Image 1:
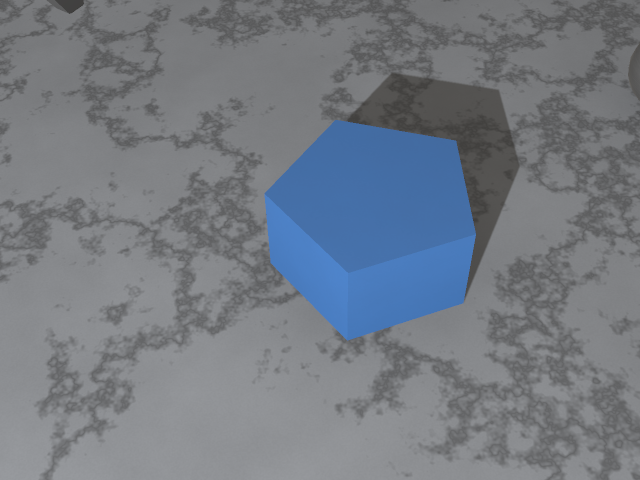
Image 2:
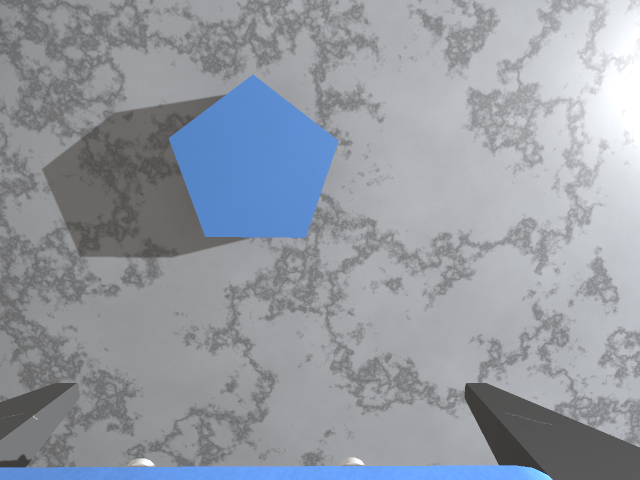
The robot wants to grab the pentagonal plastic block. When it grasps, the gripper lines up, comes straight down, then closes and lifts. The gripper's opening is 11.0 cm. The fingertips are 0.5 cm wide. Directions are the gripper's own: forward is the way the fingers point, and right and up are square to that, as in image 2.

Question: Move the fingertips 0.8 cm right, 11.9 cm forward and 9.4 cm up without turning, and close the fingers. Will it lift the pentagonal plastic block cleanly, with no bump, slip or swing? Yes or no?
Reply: No
